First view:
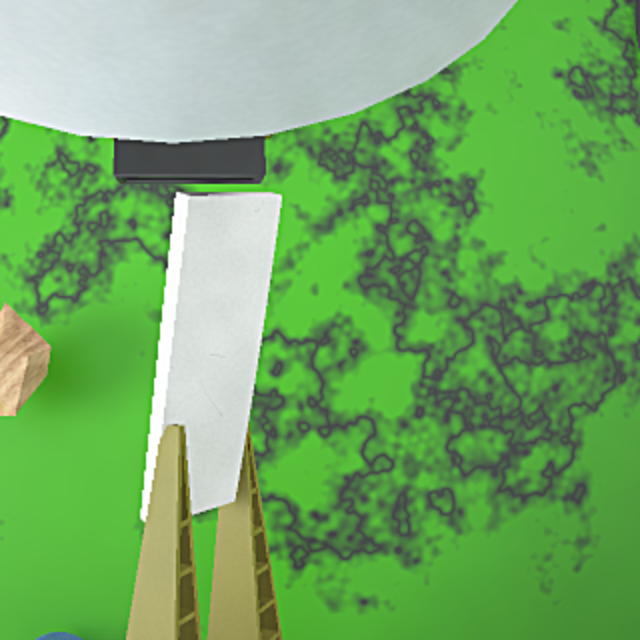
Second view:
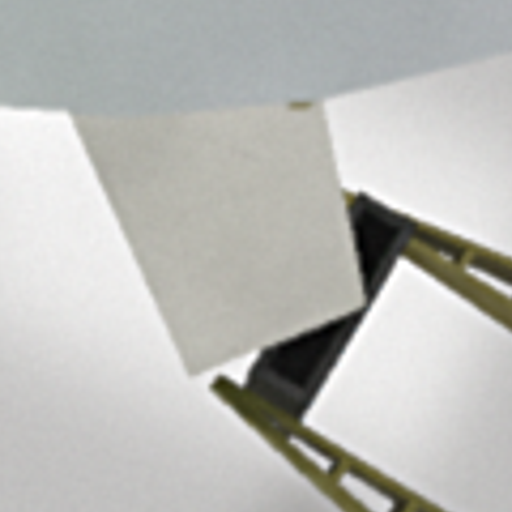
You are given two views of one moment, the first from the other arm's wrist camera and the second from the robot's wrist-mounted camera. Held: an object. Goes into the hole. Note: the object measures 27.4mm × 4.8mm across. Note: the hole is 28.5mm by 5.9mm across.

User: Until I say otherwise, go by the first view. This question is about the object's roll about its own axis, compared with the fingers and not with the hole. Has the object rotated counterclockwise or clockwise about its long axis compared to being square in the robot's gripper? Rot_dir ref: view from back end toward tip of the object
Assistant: Counterclockwise
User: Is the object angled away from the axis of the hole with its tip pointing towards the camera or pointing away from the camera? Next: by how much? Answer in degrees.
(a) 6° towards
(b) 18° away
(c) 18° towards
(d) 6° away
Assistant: c
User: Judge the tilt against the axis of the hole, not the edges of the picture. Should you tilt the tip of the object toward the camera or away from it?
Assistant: away
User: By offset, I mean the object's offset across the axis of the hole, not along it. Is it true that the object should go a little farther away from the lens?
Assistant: No
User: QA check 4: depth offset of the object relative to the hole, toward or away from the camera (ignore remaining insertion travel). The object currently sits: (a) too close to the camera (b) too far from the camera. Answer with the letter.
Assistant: b
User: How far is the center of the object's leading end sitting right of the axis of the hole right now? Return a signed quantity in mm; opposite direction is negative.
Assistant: 9
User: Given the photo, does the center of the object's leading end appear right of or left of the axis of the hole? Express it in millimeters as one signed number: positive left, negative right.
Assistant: -9
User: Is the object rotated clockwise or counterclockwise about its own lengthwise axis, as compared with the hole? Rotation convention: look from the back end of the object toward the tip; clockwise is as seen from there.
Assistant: Clockwise
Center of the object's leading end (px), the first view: (231, 193)
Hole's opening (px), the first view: (189, 180)
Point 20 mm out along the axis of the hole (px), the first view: (189, 270)
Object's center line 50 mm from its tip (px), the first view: (205, 392)
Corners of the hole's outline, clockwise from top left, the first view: (124, 177), (254, 178), (252, 182), (126, 182)
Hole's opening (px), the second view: (334, 296)
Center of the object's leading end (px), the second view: (272, 329)
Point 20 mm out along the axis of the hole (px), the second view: (349, 261)
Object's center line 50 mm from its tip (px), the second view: (207, 132)
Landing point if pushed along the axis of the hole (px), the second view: (271, 332)
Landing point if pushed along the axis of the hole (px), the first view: (231, 184)
